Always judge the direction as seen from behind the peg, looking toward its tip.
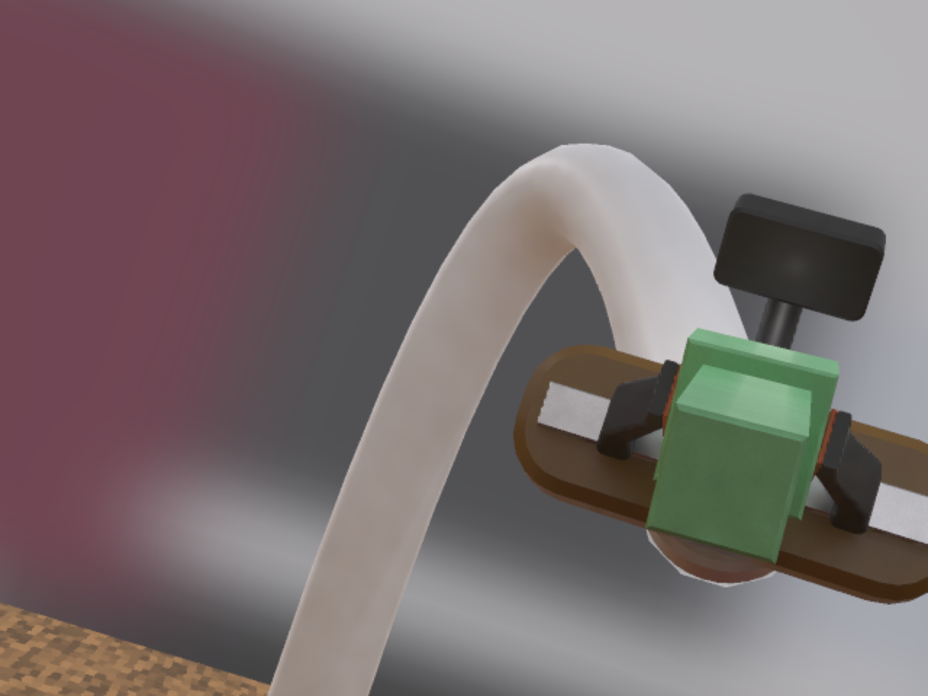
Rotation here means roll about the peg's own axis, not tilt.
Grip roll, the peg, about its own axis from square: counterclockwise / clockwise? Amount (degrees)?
Clockwise, 2.5°
